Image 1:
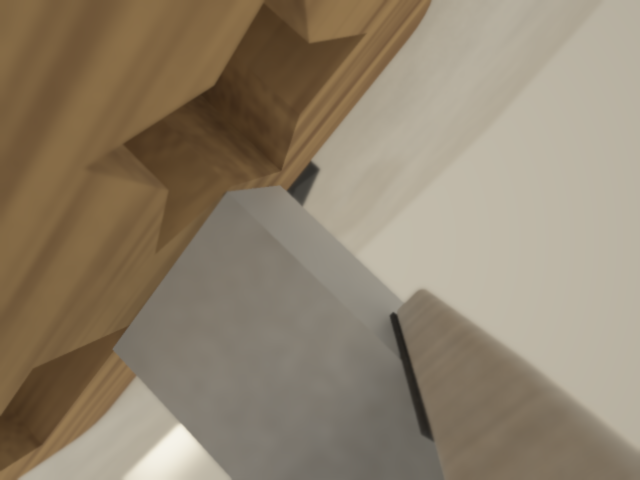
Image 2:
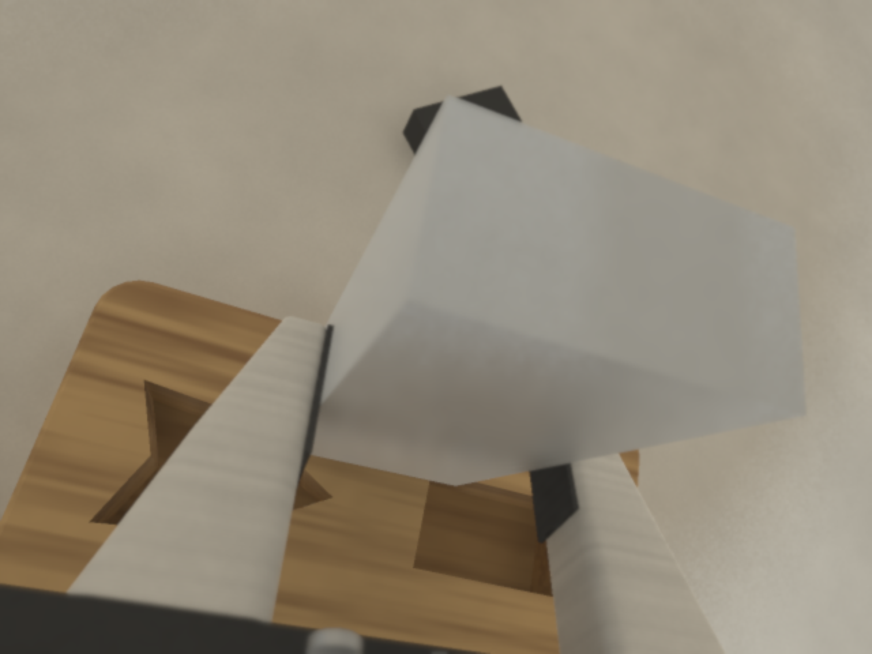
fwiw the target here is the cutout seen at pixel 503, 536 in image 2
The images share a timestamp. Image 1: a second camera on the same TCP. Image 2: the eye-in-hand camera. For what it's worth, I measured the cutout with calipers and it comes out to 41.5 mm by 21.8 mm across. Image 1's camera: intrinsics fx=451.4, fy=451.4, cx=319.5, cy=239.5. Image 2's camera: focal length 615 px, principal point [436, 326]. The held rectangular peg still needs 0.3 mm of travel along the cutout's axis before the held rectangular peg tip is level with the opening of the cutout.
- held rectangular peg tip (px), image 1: [199, 264]
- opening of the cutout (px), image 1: [38, 414]
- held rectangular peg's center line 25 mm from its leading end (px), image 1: [287, 354]
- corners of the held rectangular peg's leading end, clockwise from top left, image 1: [227, 191], [280, 185], [179, 314], [112, 349]
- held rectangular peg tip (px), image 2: [382, 423]
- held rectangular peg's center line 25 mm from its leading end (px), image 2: [412, 402]
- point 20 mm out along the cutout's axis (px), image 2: [544, 537]
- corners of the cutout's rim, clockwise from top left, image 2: [431, 470], [583, 508], [574, 601], [412, 567]
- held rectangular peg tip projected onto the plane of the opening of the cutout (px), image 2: [381, 423]
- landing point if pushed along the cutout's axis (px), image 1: [198, 263]
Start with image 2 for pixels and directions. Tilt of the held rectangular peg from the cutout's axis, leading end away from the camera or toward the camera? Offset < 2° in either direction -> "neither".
neither
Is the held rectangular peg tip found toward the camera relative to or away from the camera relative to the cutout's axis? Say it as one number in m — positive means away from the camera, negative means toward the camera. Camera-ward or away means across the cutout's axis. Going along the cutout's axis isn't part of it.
-0.0242
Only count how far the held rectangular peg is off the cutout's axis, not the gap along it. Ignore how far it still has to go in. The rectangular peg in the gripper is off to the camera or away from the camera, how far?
To the camera, 24.2 mm.
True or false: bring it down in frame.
True
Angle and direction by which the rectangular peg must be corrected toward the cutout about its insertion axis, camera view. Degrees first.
2° clockwise
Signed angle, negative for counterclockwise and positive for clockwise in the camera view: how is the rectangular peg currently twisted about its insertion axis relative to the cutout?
-2°
